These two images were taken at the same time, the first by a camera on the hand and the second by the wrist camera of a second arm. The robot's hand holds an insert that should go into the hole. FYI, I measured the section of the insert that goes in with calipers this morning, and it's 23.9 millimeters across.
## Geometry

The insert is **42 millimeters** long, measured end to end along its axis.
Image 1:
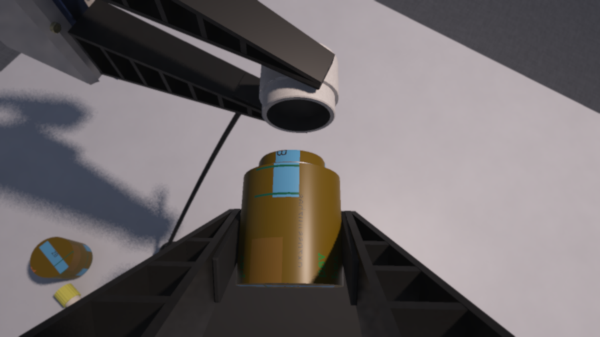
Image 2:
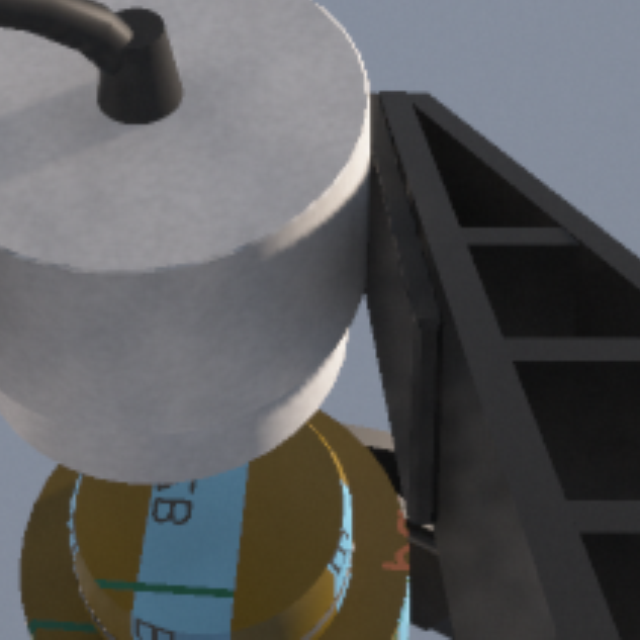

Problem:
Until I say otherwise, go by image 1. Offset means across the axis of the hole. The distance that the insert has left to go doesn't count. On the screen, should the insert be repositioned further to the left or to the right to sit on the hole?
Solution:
It should be repositioned further to the right.
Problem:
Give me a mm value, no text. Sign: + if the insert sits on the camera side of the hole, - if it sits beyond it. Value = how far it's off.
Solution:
3
